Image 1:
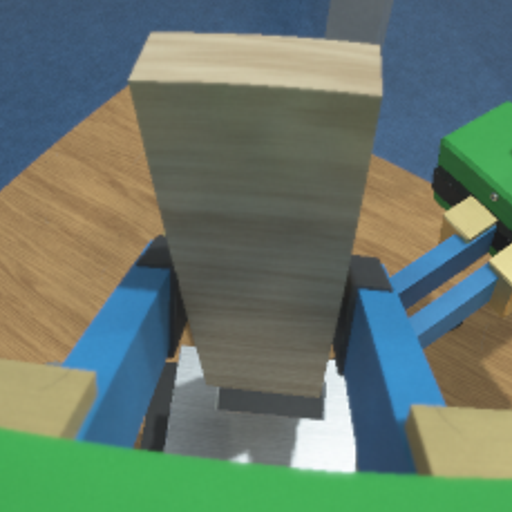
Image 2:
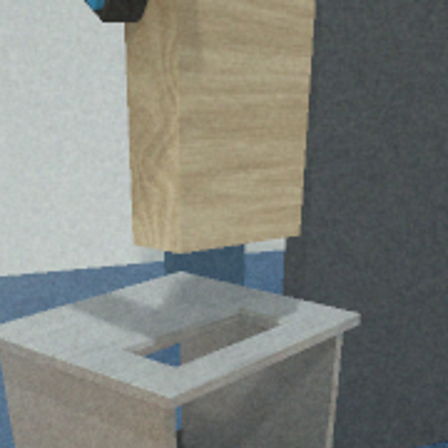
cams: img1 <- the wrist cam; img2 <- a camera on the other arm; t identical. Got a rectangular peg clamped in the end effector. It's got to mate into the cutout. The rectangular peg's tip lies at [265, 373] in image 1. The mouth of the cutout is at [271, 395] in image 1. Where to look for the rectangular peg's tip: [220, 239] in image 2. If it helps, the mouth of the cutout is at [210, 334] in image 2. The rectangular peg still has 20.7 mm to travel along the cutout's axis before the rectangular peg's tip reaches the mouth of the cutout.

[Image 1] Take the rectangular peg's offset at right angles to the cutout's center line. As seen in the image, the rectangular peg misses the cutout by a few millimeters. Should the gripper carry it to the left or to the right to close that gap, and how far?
To the right, 4 mm
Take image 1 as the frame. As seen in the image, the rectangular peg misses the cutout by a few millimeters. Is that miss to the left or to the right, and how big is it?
To the left, 4 mm
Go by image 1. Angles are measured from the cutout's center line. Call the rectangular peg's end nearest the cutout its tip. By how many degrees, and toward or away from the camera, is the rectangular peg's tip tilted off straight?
2 degrees, away from the camera.
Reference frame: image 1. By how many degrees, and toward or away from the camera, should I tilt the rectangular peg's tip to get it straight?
2 degrees, toward the camera.
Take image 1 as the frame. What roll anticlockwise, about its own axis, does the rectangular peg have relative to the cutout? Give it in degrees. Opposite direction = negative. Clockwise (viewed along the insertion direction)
-2
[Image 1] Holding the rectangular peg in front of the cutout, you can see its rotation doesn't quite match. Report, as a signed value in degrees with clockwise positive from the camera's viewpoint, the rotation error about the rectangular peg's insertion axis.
+2 degrees
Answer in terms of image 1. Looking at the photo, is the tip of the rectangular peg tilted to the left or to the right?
To the right.
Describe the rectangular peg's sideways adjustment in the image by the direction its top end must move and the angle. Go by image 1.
Right, 4°
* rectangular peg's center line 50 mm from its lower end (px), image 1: [263, 303]
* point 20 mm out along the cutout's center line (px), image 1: [275, 375]
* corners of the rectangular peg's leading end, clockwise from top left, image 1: [212, 349], [323, 360], [319, 397], [206, 385]
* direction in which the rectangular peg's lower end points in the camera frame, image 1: [0.02, 0.49, 0.87]
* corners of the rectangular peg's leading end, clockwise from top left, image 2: [133, 245], [253, 228], [299, 235], [180, 253]
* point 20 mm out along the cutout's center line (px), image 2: [210, 246]
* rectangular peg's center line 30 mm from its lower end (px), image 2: [223, 82]
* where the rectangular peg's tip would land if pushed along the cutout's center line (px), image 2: [220, 330]
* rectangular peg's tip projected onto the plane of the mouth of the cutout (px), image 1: [262, 395]
